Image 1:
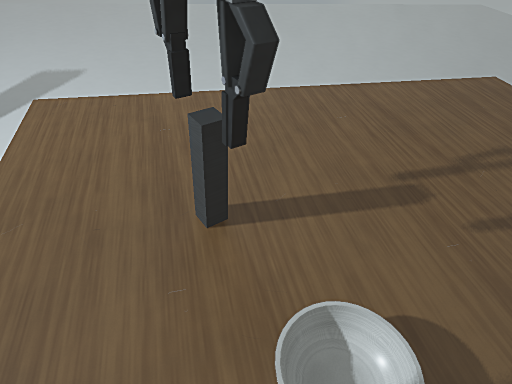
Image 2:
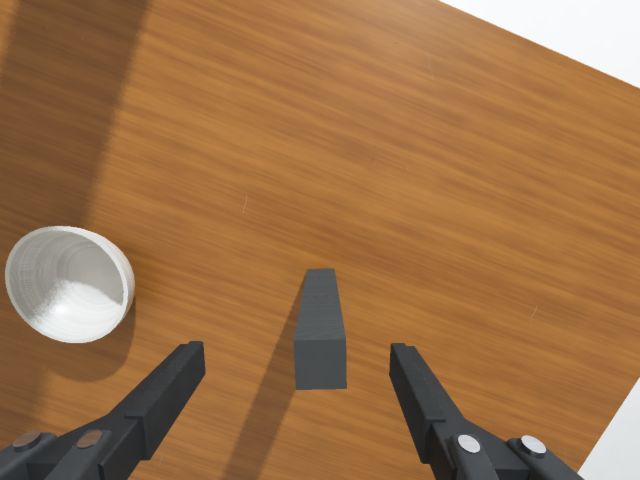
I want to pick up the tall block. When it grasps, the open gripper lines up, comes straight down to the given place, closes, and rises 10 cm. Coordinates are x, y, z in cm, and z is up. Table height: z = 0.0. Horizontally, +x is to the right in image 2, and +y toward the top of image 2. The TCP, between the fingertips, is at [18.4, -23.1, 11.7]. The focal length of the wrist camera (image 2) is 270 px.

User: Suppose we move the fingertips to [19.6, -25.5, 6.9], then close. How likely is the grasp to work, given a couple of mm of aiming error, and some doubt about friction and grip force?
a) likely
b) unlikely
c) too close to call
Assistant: c

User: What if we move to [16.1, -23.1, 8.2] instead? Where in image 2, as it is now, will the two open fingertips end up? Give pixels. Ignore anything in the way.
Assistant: [191, 319] and [332, 320]

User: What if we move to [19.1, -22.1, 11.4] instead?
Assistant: [223, 331] and [406, 332]

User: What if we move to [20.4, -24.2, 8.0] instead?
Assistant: [270, 335] and [409, 336]

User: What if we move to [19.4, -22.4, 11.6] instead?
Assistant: [229, 339] and [414, 341]

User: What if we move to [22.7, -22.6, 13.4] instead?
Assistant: [306, 373] and [527, 376]

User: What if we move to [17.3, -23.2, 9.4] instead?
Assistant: [203, 331] and [356, 332]

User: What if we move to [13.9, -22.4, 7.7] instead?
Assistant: [154, 302] and [292, 303]
